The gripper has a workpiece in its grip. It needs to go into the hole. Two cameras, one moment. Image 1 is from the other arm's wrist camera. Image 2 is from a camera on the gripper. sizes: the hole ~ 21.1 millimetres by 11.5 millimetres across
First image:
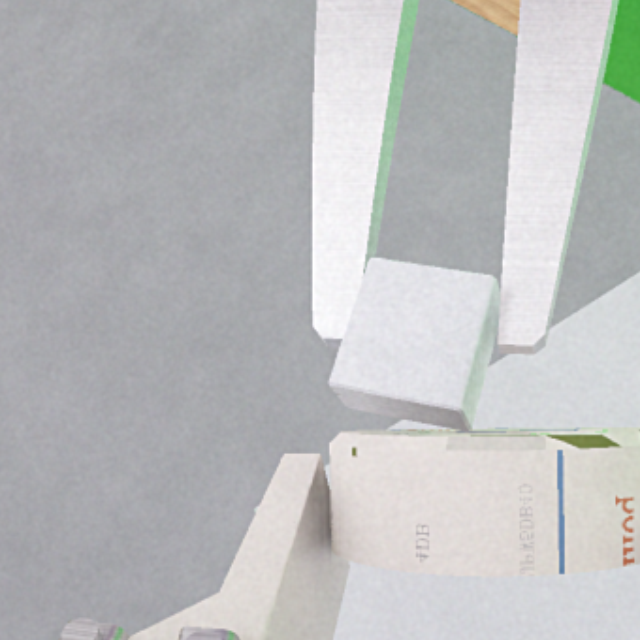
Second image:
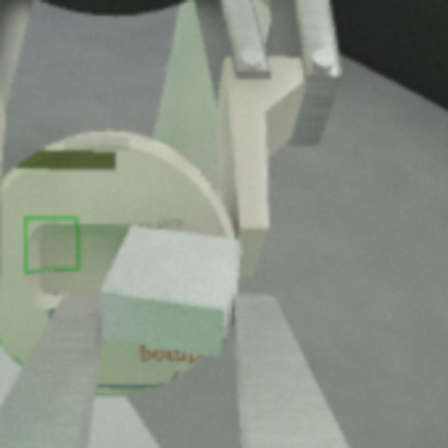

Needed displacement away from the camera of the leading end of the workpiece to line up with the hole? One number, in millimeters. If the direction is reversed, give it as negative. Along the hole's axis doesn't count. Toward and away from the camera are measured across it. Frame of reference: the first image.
0.7

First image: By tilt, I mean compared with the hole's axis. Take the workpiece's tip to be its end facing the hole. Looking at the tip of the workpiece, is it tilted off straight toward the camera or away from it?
Toward

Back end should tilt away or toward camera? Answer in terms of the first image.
toward

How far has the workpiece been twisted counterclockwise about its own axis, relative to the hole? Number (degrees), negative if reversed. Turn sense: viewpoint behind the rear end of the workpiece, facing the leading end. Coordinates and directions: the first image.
-3

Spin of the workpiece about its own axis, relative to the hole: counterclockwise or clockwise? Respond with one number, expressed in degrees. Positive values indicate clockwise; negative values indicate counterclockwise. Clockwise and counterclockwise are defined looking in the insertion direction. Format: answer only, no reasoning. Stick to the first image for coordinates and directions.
3

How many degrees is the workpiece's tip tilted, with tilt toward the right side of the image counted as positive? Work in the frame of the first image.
-15°
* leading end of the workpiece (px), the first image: [399, 409]
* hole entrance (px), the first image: [510, 432]
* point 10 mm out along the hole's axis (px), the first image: [509, 359]
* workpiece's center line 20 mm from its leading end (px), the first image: [437, 281]
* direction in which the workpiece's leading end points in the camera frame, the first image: [-0.21, 0.84, -0.50]
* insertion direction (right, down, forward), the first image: [0.02, 0.98, -0.21]
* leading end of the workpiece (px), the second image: [184, 255]
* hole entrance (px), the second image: [98, 267]
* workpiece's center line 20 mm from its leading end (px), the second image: [161, 324]
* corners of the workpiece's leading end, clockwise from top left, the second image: [130, 223], [242, 239], [237, 286], [128, 270]
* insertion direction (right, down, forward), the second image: [-0.04, -0.15, 0.99]
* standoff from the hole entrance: 3.2 mm
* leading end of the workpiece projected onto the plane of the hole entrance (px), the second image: [183, 251]
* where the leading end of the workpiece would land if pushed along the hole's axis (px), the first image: [399, 432]
